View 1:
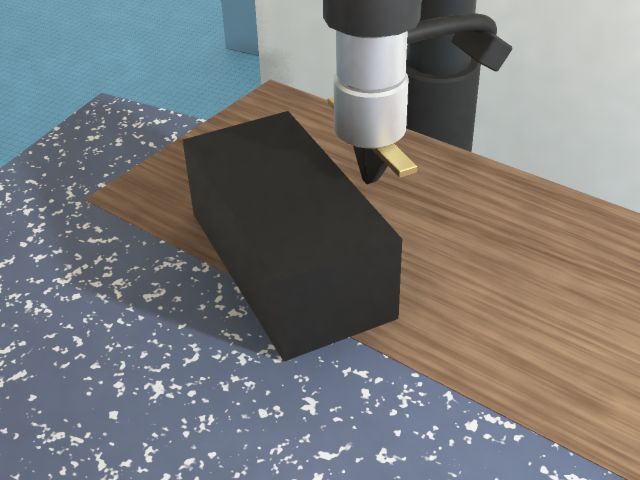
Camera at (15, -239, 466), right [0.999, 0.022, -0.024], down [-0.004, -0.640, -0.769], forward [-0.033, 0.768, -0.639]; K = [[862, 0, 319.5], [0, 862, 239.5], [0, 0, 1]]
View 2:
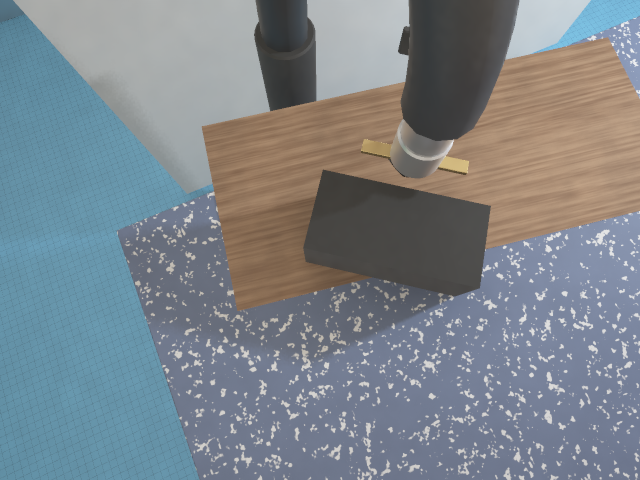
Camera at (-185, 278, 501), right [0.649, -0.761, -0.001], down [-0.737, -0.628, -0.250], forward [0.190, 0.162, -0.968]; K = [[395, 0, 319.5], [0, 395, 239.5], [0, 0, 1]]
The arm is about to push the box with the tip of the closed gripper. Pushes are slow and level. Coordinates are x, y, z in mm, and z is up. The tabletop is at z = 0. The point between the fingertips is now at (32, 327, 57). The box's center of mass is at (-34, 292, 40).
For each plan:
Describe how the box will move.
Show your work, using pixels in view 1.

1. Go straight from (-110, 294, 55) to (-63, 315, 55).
Center of mass: (286, 225)
Path: (188, 208) to (250, 192)
Looking along the push, its line passes 33 mm left of the center of mass.
Pushing on the left turns it clockwise.
Answer: It slides, and turns clockwise by about 10° (seen from above).
